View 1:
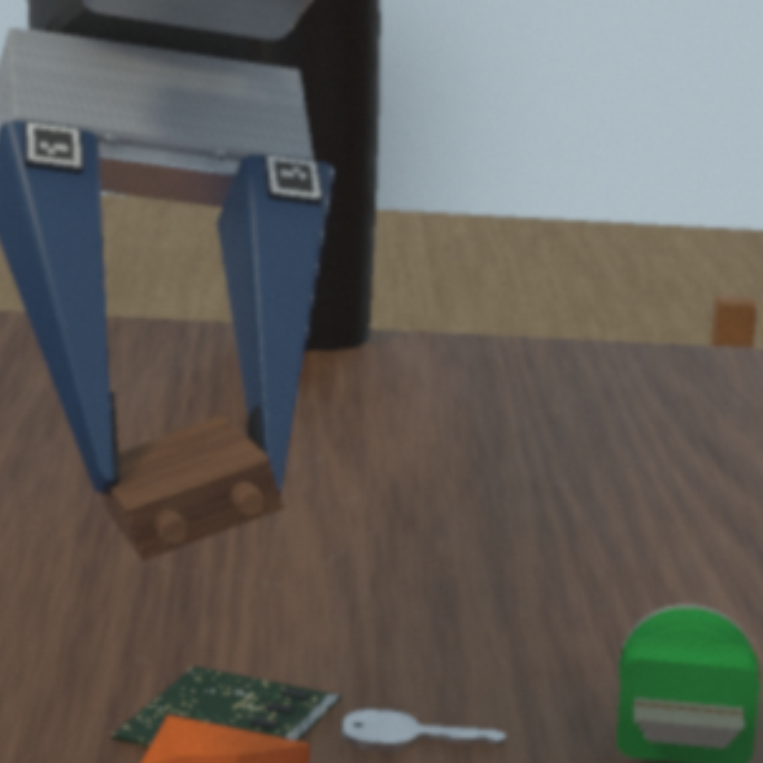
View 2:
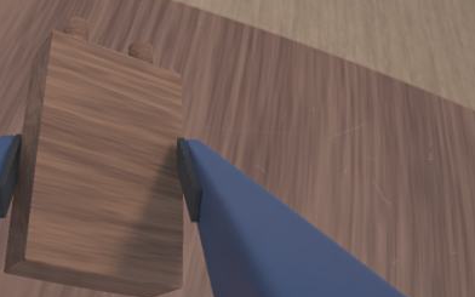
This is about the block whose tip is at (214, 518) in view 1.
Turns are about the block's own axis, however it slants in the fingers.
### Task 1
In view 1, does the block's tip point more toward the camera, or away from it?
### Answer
Toward
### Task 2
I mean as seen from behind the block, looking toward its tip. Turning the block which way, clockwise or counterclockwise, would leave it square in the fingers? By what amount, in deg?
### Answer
26° counterclockwise
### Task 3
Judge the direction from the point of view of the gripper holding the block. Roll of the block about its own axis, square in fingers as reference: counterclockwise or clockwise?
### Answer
Clockwise
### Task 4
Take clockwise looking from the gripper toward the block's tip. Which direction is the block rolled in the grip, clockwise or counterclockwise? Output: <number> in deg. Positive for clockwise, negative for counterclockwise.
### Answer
26
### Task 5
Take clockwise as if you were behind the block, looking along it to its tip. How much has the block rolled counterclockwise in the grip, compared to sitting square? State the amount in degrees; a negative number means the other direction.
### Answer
-26
